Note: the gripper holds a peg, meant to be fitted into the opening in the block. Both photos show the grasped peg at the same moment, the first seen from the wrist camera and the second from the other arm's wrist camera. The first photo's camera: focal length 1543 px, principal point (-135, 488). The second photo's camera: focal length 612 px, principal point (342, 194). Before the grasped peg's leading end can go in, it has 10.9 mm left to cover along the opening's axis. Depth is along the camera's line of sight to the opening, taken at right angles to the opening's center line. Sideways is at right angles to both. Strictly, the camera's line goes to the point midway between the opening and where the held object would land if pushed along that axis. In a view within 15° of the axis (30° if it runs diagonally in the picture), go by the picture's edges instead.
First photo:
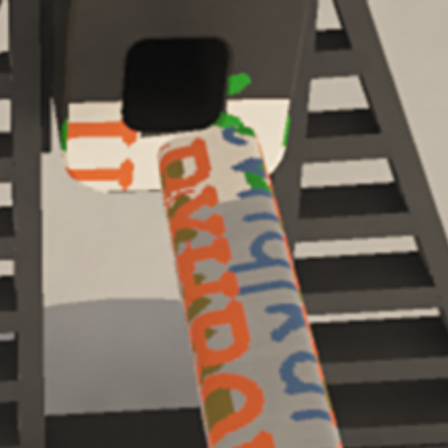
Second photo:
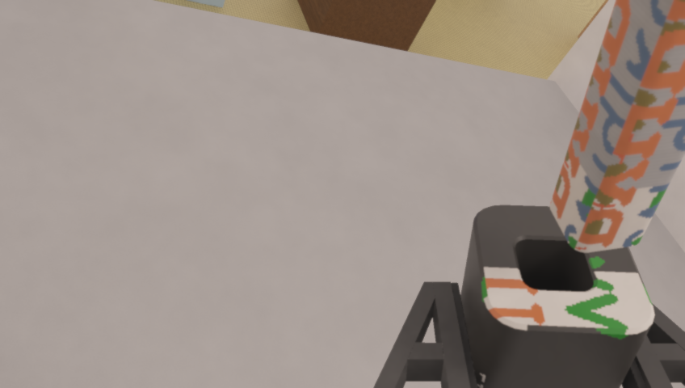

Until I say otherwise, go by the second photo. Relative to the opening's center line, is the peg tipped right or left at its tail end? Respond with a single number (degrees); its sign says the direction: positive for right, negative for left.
2
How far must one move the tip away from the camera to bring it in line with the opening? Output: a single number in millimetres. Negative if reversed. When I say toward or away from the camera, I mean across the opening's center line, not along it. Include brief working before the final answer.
The second photo: tip at (594, 221), opening at (553, 262)
The first photo: tip at (210, 173), opening at (174, 88)
Let g be the gap along the axis, d the offset away from the second photo's camera, and s the offset to the right in the second photo
s ≈ 3.1 mm
In the second photo it looks 6.4 mm out along the axis: 0.72 g + 0.69 d - 0.02 s = 6.4
In the first photo it looks 8.3 mm out along the axis: 0.48 g - 0.63 d + 0.61 s = 8.3
Solving: g = 10.8 mm, d = -1.9 mm
Answer: 1.9
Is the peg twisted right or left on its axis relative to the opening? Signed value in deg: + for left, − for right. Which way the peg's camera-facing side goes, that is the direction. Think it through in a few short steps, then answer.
Across its tip, its midline runs from (559, 226) to (628, 216)
Matched to the opening, that would run from (556, 220) to (631, 222)
So it's rolled about 12° right
Answer: -12
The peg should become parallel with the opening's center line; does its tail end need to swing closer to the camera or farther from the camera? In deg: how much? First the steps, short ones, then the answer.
Tip at (594, 221)
20 mm back along its center line: (647, 91)
If it were straight, that would be at (643, 80)
The difference has a component of 8.5 px closer to the camera
At about 4.66 px/mm, that's 8.5 / 4.66 = 1.8 mm
Its tail end leans asin(1.8 / 20) = 5° that way, so its tip points farther from the camera
Answer: 5 degrees farther
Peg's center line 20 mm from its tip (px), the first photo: (242, 315)
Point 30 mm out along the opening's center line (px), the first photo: (224, 260)
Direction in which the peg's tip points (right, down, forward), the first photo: [0.02, -0.73, 0.68]
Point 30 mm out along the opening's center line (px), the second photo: (612, 73)
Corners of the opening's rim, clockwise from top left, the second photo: (513, 236), (581, 239), (598, 290), (524, 287)
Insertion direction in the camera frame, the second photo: [0.01, 0.76, 0.65]
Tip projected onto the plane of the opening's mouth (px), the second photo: (573, 279)
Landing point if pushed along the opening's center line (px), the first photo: (193, 116)
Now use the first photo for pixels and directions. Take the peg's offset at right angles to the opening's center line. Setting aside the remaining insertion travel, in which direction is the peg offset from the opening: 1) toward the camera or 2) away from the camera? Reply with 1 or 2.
2
